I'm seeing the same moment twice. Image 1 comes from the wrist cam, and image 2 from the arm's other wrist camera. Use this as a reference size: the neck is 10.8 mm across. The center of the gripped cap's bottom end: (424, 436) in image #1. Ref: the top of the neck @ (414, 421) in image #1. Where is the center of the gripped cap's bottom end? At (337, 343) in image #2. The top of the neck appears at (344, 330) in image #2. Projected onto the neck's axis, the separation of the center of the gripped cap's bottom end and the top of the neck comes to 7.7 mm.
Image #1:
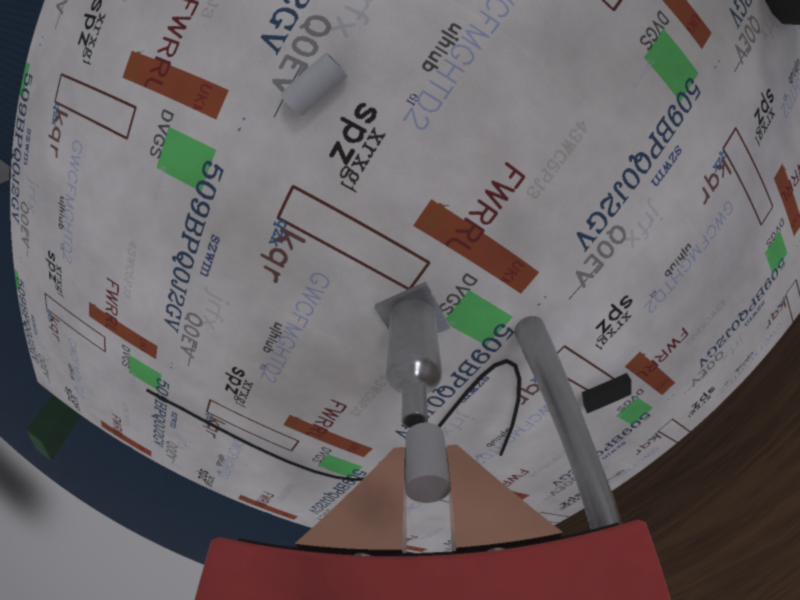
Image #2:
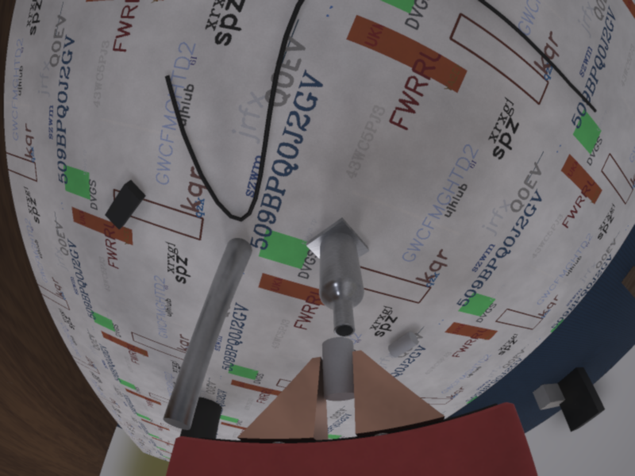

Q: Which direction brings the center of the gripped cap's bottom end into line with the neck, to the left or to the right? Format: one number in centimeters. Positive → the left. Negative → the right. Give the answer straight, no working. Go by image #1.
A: 0.37

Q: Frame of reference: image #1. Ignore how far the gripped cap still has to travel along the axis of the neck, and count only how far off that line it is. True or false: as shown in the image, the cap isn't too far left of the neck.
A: True

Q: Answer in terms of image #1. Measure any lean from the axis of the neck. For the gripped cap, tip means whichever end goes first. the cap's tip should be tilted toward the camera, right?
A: yes
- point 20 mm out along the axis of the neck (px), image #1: (415, 462)
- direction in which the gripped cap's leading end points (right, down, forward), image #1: [0.02, -0.35, 0.94]
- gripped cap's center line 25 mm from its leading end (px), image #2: (340, 392)
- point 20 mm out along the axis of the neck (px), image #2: (346, 364)
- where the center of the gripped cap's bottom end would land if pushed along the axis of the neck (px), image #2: (337, 331)
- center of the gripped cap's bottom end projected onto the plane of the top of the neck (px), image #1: (424, 421)

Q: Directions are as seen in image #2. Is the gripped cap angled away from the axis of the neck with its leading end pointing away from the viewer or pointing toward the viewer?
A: toward

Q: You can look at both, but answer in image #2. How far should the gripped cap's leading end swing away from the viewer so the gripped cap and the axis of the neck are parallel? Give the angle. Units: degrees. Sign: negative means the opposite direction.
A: 11
